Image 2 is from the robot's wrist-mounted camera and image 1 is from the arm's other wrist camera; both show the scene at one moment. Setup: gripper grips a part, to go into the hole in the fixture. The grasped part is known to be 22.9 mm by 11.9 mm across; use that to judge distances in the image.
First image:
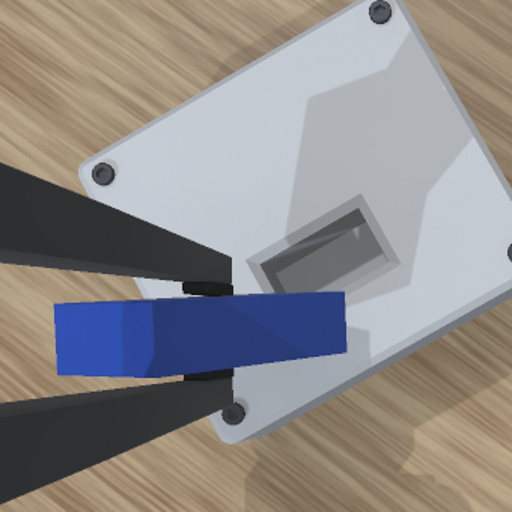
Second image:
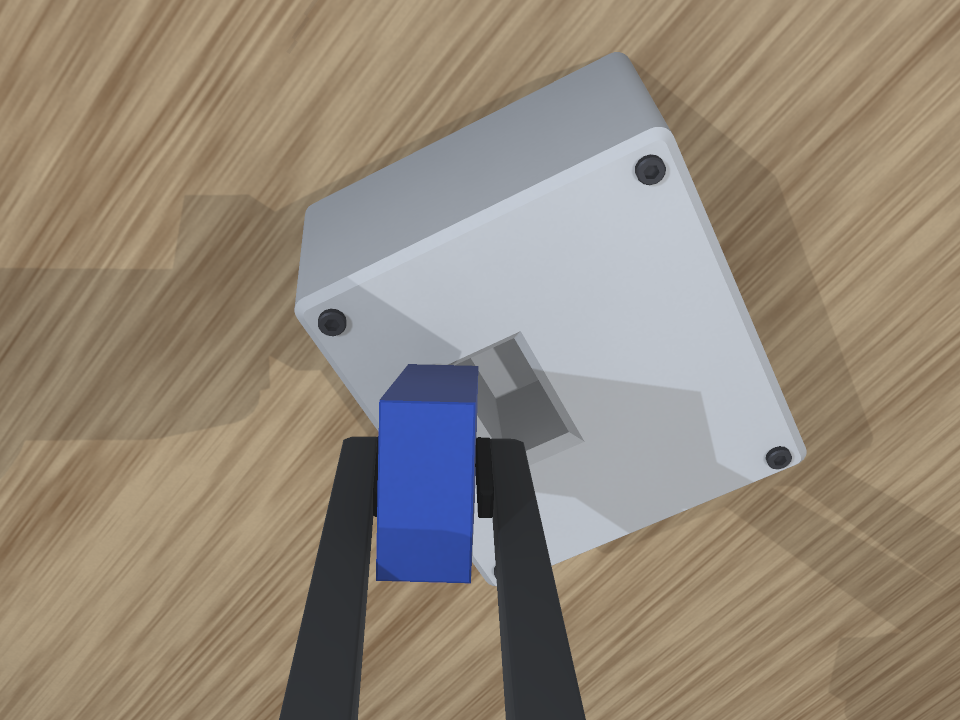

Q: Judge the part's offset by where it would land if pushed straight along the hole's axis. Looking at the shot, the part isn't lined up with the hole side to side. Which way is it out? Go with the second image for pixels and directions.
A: Left
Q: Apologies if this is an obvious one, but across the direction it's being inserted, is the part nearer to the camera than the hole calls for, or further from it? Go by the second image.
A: nearer
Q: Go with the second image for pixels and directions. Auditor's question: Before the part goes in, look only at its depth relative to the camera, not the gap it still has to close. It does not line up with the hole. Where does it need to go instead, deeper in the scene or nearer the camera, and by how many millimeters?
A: Deeper in the scene, 5.1 mm
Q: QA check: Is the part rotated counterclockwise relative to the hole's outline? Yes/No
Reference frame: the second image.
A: No
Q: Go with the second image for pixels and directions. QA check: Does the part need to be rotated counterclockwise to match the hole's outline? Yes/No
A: Yes
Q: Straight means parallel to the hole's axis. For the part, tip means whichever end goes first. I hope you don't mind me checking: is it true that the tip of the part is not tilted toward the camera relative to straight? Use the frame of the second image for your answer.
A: Yes
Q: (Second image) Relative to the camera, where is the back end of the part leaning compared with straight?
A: Toward the camera
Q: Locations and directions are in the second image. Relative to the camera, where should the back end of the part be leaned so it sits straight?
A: Away from the camera
